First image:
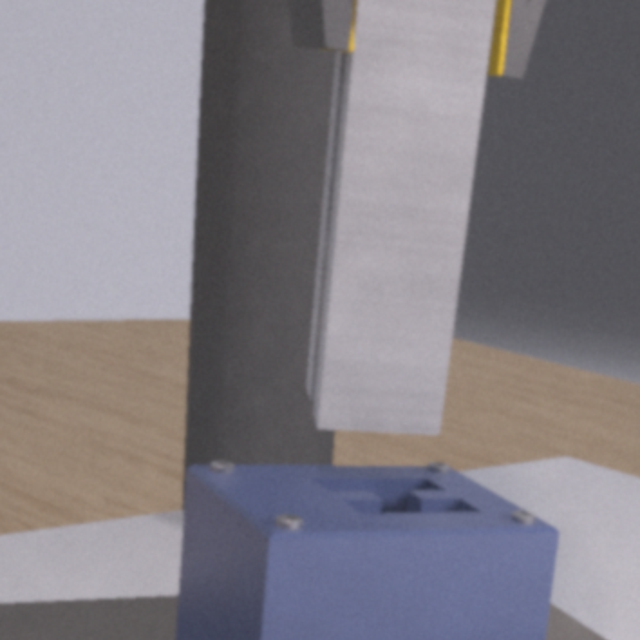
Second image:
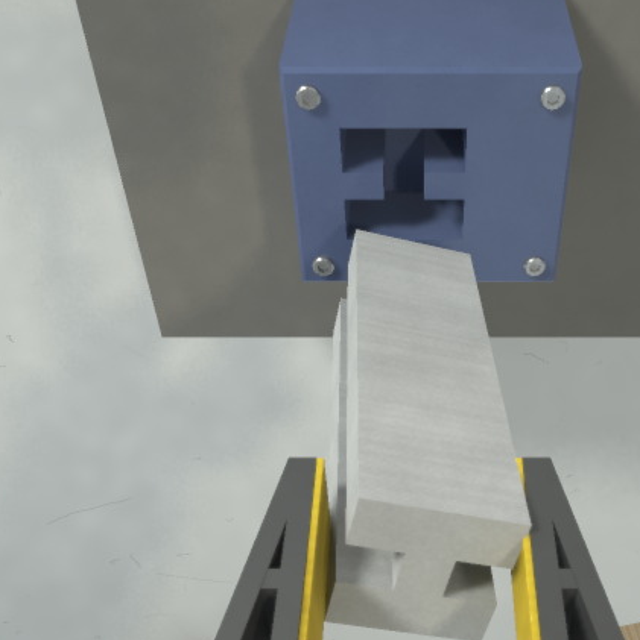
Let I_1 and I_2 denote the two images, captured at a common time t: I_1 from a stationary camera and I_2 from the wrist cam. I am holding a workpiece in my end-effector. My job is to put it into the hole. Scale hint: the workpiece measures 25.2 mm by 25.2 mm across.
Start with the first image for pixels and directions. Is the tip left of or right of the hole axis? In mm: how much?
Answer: Left, 6.8 mm
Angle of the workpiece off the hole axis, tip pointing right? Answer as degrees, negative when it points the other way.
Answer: -1
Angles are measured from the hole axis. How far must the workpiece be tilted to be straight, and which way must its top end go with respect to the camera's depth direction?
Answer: 9 degrees, top end away from the camera
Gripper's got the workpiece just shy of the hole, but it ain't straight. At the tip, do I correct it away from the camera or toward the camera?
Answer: Toward
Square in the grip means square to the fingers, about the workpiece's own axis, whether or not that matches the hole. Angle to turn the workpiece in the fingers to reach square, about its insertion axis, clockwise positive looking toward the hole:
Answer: -14°
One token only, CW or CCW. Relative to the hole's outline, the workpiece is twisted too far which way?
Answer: CW
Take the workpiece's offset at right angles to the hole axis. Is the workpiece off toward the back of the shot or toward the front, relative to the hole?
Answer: Toward the back
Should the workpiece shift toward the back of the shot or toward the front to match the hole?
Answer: Toward the front
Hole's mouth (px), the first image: [395, 495]
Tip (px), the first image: [371, 410]
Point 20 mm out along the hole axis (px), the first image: [405, 399]
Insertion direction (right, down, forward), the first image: [-0.13, 0.96, 0.25]
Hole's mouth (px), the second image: [403, 186]
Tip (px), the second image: [399, 294]
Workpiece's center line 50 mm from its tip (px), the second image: [410, 421]
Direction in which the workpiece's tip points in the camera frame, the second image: [-0.06, -0.64, 0.77]
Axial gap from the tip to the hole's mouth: 13.6 mm
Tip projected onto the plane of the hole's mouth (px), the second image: [400, 259]
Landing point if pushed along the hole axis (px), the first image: [365, 472]
